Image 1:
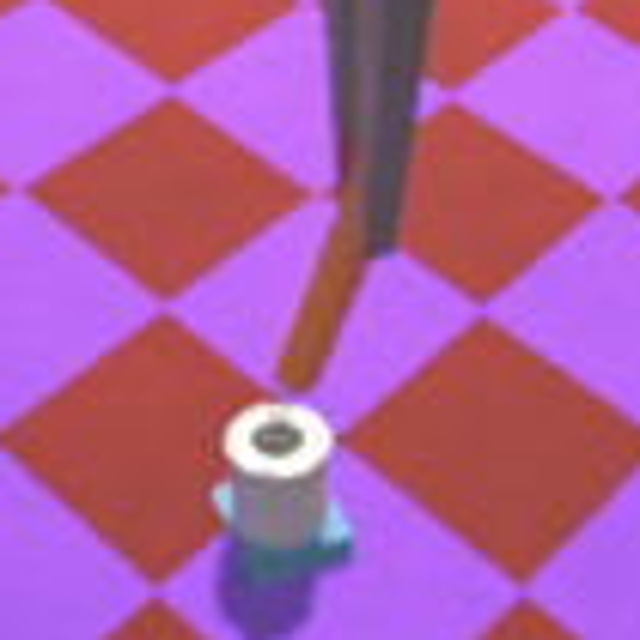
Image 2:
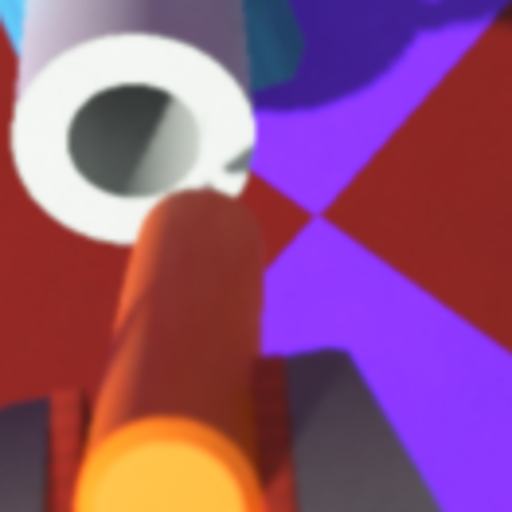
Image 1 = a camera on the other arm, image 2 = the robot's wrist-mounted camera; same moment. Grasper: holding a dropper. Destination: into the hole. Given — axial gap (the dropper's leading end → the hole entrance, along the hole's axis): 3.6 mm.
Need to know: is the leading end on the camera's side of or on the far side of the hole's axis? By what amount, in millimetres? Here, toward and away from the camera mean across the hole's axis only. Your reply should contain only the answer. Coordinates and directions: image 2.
2.7 mm to the far side
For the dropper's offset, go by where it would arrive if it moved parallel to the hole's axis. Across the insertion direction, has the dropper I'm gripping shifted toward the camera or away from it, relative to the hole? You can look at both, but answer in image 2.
It has shifted away from the camera.
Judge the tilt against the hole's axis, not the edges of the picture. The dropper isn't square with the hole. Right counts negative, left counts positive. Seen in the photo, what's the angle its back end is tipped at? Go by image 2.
3°
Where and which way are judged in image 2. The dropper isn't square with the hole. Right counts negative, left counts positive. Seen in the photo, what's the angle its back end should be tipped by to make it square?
-3°
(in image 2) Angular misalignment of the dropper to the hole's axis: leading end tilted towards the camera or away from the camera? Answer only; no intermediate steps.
Away
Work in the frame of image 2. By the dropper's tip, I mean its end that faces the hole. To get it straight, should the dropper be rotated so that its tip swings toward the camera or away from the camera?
Toward the camera
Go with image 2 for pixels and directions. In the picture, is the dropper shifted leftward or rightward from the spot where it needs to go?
It's shifted rightward.
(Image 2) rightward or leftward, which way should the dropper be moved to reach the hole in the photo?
leftward
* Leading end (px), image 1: [264, 448]
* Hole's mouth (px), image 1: [277, 439]
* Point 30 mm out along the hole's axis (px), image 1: [273, 335]
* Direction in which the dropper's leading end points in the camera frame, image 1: [-0.31, 0.76, 0.58]
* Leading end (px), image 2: [207, 186]
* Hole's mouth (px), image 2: [133, 141]
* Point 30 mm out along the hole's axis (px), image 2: [133, 348]
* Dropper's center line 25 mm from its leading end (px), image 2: [198, 266]
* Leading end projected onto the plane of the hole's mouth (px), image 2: [206, 165]
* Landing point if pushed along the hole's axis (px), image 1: [265, 460]
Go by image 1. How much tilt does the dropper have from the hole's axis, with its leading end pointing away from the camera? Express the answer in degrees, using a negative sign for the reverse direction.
-2
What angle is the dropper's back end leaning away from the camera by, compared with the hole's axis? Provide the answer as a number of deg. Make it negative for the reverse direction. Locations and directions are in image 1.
2
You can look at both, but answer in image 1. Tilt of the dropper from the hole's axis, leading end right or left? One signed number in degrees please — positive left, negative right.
19
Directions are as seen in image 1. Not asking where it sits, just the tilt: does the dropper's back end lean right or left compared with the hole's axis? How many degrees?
19° right
